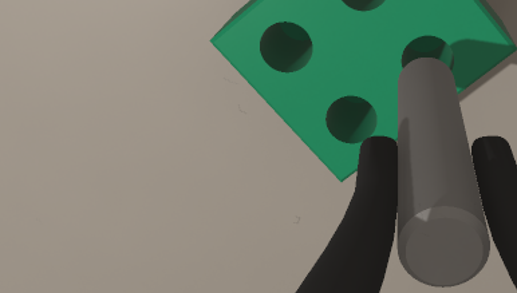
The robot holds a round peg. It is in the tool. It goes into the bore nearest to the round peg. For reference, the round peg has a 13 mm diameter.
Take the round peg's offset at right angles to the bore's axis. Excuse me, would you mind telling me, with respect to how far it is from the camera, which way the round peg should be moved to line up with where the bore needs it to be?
Farther from the camera

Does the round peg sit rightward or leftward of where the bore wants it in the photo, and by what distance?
Leftward, 1.0 mm

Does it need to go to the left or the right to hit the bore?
right

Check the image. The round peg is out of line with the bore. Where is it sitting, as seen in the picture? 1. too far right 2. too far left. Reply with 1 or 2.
2
